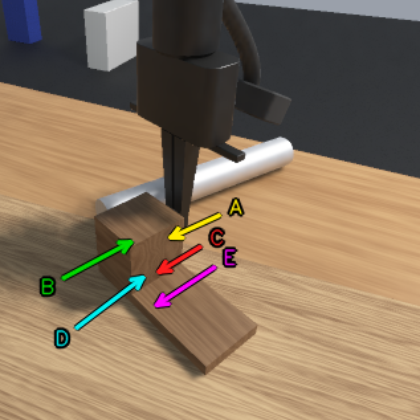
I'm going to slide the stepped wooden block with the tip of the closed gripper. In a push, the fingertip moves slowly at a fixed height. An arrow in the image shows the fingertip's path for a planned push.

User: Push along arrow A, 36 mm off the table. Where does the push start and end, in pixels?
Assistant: From (219, 215) to (171, 237)

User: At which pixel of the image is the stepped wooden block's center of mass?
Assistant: (150, 260)

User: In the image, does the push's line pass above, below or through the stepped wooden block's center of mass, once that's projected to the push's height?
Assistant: Through it

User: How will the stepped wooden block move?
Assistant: It slides along with almost no turn.
